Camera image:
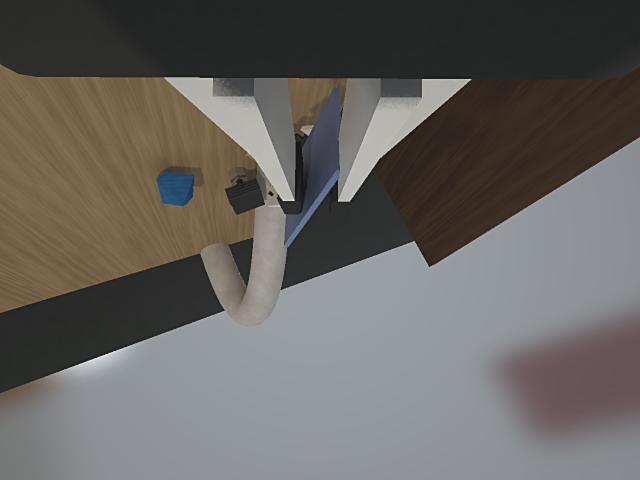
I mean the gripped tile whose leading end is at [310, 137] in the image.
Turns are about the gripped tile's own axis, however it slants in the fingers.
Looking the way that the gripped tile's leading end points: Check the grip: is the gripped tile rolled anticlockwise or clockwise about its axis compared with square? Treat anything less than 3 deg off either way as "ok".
Clockwise
